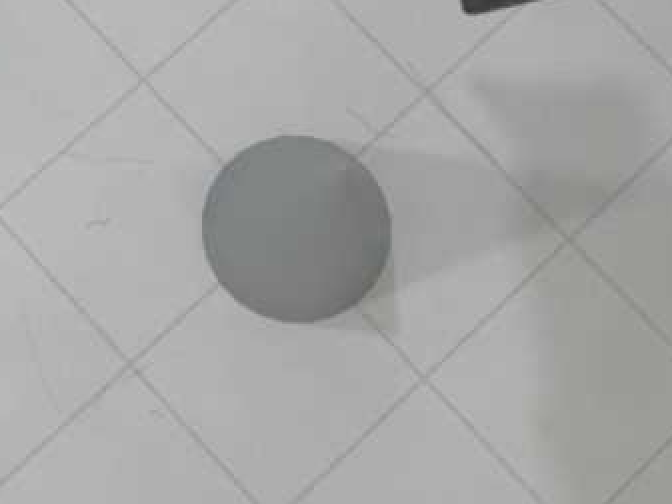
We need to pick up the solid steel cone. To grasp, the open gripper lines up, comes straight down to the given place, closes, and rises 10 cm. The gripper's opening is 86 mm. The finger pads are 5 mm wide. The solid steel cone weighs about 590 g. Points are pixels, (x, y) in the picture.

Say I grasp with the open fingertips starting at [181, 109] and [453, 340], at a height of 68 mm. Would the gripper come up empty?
Yes.
